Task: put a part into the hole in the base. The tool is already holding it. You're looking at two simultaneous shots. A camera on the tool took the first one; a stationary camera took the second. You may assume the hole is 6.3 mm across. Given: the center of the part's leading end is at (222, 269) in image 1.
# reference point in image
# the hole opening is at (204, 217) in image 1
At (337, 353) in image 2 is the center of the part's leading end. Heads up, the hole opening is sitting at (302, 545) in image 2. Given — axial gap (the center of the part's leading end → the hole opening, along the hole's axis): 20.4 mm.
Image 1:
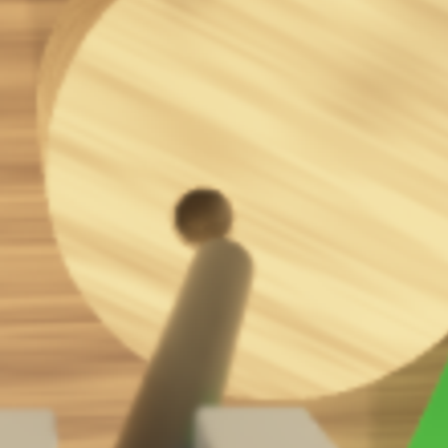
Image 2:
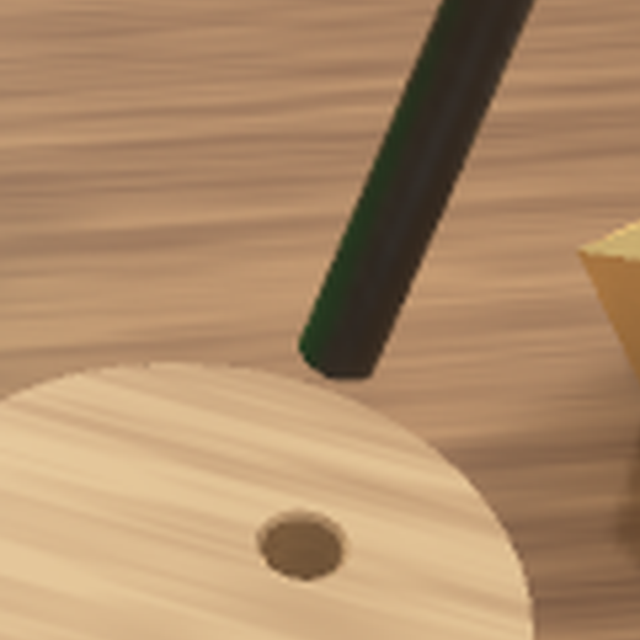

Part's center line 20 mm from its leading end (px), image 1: (202, 331)
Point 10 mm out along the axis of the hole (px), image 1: (216, 238)
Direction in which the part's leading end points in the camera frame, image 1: [0.21, -0.25, 0.94]
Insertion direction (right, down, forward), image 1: [0.00, -0.24, 0.97]
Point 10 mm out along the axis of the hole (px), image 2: (315, 456)
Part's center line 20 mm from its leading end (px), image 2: (422, 154)
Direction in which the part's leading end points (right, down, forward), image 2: [-0.29, 0.71, 0.64]
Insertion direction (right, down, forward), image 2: [-0.09, 0.71, 0.70]
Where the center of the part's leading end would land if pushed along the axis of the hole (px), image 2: (311, 538)
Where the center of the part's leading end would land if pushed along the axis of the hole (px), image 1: (197, 223)

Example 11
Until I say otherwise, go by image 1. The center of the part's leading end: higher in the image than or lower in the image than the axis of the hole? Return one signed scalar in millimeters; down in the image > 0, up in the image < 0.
0.6

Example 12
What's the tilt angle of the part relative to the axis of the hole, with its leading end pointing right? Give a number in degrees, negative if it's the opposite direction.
12

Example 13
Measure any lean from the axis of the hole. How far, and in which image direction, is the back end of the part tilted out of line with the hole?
12° to the left

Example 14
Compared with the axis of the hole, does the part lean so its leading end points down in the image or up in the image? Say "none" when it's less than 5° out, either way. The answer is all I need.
none

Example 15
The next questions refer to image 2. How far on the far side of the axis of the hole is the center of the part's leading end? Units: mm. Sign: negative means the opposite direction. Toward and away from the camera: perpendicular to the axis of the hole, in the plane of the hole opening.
0.8

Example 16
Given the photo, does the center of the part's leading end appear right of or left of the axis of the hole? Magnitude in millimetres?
0.6 mm right

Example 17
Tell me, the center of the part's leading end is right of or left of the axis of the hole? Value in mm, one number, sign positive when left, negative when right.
-0.6
